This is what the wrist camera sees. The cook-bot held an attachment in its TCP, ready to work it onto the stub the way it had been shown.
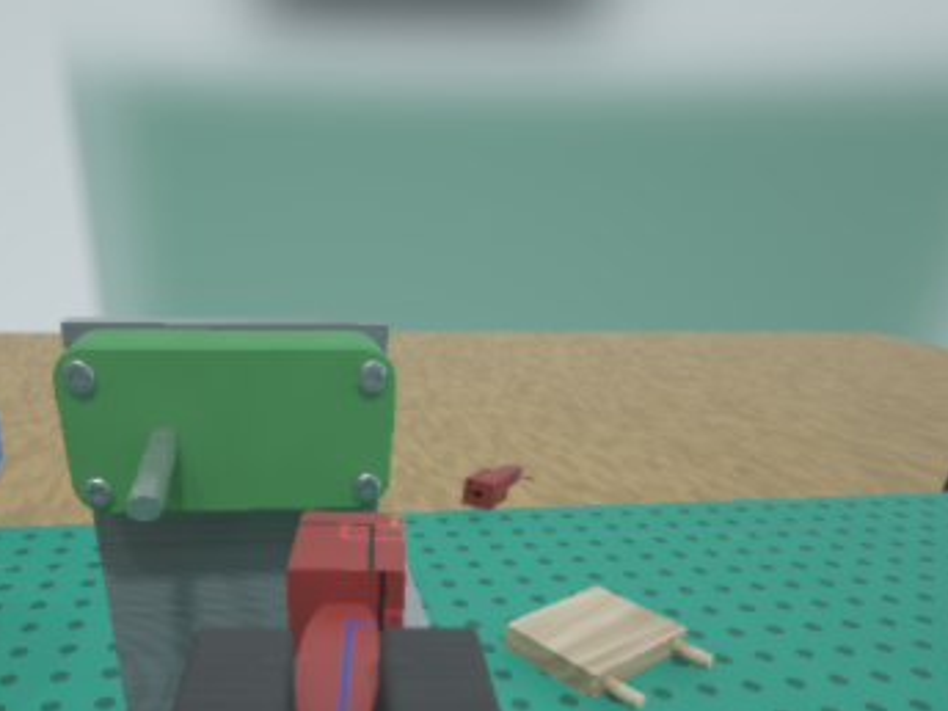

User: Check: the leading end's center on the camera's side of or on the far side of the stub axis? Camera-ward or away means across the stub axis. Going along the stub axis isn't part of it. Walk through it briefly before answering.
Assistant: Leading end at (351, 553), stub at (143, 508)
Gap along the axis ≈ 4.6 mm
Pushed straight on, it lands at (348, 541)
Its miss has a component of 34.3 px away from the camera
Scale that way ≈ 5.6 px/mm
Offset = 34.3 / 5.6 = 6.1 mm
Answer: Far side
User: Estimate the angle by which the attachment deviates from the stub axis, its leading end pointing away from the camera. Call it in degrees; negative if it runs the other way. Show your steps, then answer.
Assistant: Leading end at (351, 553)
30 mm back along its center line: (341, 655)
If it were straight, that would be at (382, 654)
The difference has a component of 1.5 px away from the camera
At about 6.44 px/mm, that's 1.5 / 6.44 = 0.2 mm
Its back end leans asin(0.2 / 30) = 0° that way
Answer: 0
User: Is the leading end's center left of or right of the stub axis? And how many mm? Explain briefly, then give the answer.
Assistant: Leading end at (351, 553), stub at (143, 508)
Gap along the axis ≈ 4.6 mm
Pushed straight on, it lands at (348, 541)
Its miss has a component of 203.4 px right
Scale that way ≈ 6.08 px/mm
Offset = 203.4 / 6.08 = 33.5 mm
Answer: Right, 33.5 mm
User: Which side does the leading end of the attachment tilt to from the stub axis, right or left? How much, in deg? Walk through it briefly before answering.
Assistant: Leading end at (351, 553)
30 mm back along its center line: (341, 655)
If it were straight, that would be at (382, 654)
The difference has a component of 39.9 px left
At about 7.64 px/mm, that's 39.9 / 7.64 = 5.2 mm
Its back end leans asin(5.2 / 30) = 10° that way, so its leading end points right
Answer: Right, 10 deg
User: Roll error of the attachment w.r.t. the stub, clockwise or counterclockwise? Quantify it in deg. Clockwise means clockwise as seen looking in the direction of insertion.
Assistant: Counterclockwise, 1 deg
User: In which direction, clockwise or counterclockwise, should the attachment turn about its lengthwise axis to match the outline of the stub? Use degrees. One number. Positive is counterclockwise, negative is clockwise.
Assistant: -1
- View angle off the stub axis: 24 deg
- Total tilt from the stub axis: 10 deg
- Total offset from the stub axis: 34.0 mm
